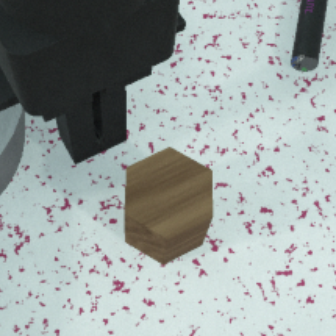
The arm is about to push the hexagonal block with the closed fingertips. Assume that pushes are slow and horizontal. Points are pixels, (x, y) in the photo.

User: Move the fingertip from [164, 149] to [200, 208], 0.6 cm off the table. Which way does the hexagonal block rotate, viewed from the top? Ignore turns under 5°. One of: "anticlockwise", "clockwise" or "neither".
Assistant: clockwise
